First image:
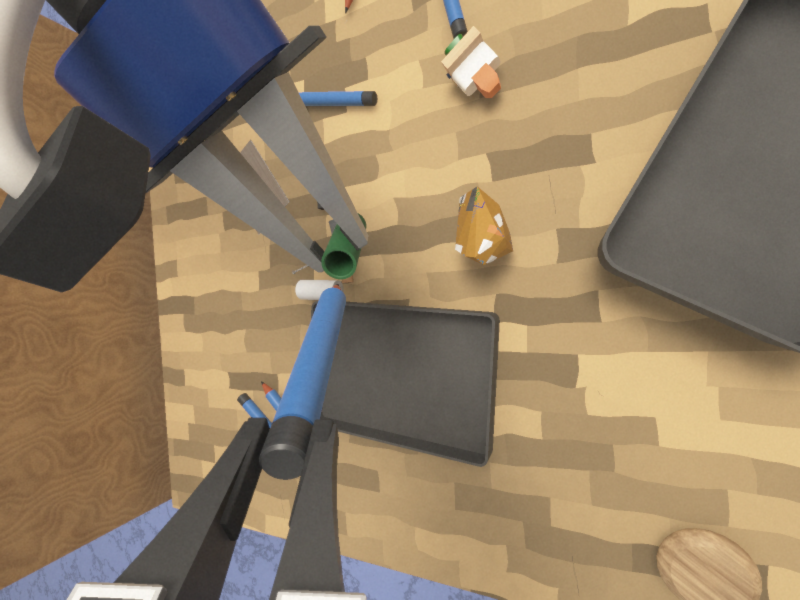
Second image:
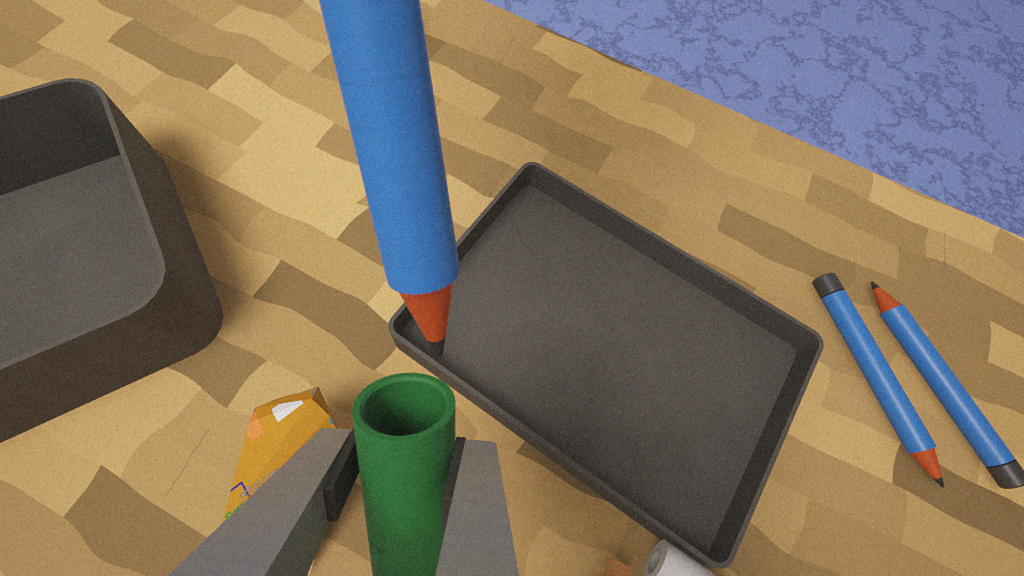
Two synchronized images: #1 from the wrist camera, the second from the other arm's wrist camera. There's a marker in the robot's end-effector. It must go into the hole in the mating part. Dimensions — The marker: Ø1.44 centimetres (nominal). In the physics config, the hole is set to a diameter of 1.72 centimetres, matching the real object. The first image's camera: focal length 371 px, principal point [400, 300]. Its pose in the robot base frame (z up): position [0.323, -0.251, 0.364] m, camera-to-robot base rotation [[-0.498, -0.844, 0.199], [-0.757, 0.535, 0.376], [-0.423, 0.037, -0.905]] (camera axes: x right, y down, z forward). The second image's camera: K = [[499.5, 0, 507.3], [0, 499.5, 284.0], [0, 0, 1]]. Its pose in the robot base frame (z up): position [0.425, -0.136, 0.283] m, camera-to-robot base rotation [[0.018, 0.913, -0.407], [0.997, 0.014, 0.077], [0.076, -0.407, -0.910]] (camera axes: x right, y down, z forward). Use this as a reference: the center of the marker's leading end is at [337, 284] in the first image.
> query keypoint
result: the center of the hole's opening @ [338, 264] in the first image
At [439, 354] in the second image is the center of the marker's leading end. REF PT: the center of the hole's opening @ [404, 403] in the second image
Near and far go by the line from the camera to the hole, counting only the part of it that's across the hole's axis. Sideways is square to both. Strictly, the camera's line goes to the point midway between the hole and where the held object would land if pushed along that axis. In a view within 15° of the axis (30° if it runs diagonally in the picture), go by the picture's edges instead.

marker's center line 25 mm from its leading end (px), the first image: [332, 303]
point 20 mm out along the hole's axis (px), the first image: [333, 281]
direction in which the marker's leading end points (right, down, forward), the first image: [-0.03, -0.43, 0.90]
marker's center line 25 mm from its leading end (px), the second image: [419, 253]
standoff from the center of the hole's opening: 8 mm
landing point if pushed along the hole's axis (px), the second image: [439, 382]
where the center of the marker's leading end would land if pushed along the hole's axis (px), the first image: [339, 278]
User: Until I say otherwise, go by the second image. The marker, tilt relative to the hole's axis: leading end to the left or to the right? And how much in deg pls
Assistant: 7.9 deg right
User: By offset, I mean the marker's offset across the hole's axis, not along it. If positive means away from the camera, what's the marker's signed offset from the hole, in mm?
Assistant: +6 mm
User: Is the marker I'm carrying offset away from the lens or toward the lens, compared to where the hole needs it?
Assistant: It's offset away from the lens.
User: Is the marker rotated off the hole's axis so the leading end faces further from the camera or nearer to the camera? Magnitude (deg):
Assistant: 3.0 deg further
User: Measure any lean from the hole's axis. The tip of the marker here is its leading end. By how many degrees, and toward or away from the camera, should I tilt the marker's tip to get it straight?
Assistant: 3.0 degrees, toward the camera.
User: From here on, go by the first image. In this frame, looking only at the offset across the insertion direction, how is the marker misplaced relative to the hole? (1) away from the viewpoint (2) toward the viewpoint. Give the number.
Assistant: 1
